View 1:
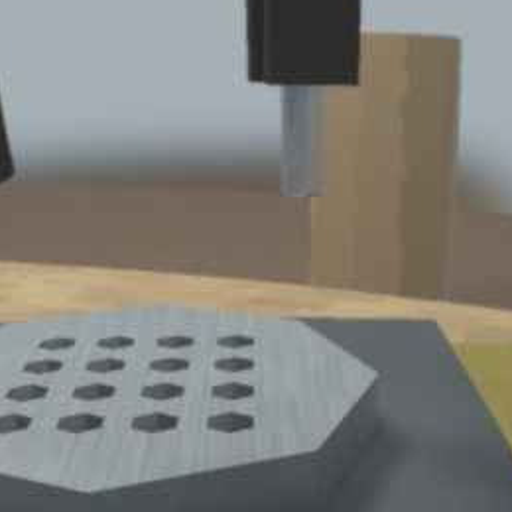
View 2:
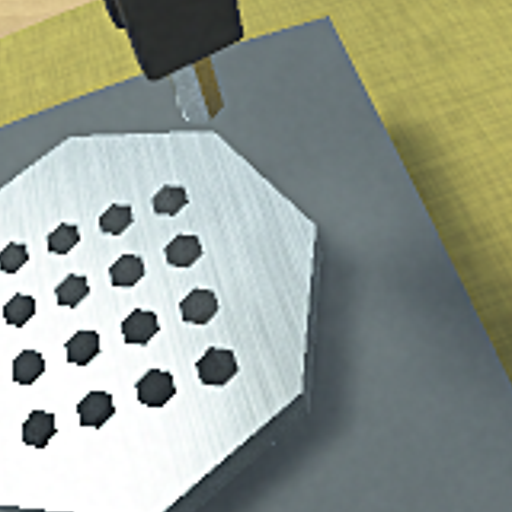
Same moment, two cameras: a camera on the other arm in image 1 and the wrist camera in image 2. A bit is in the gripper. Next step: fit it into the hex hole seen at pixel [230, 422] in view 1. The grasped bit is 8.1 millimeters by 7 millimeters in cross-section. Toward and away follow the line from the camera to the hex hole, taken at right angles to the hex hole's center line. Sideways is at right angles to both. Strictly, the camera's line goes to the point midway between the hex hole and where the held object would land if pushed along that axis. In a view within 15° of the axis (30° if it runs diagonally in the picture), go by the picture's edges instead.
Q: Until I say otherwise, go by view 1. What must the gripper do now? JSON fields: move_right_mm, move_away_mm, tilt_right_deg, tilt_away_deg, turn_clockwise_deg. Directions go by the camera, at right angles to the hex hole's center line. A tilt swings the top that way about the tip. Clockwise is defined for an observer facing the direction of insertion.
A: {"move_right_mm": -12.6, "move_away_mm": -33.4, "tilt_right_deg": 0, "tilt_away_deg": 0, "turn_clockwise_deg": 12}
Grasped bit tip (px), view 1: (302, 194)
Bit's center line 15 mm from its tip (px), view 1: (302, 115)
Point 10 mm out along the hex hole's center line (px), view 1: (229, 365)
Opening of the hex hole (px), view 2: (216, 366)
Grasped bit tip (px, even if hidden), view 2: (202, 108)
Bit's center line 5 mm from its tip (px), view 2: (195, 90)
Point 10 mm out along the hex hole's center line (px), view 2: (203, 345)
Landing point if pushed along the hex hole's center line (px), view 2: (235, 209)
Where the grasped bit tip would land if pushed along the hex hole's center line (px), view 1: (300, 354)
